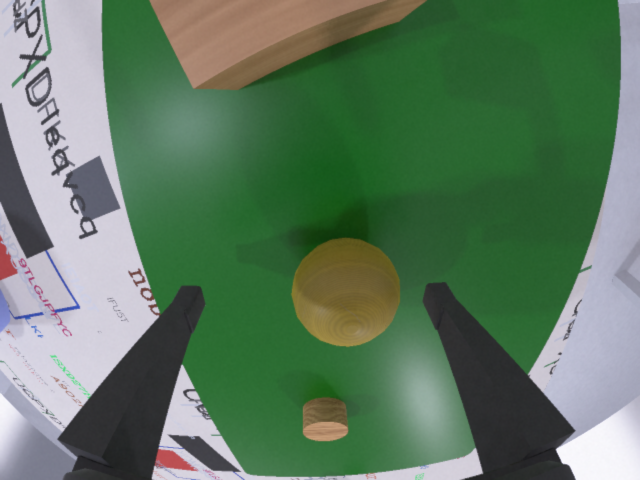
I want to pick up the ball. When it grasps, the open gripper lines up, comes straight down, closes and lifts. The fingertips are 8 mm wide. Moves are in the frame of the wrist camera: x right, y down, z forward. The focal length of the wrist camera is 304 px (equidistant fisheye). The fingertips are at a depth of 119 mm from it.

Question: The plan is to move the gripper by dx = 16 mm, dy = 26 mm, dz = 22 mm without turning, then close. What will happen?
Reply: A finger catches its edge, and pushes it aside.

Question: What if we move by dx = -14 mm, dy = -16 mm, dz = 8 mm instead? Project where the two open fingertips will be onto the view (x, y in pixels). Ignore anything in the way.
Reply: (181, 255) and (387, 253)

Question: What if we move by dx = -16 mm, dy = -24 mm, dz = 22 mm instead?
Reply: (189, 237) and (377, 235)

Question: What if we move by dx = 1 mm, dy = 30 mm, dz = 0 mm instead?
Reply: (210, 362) and (421, 359)
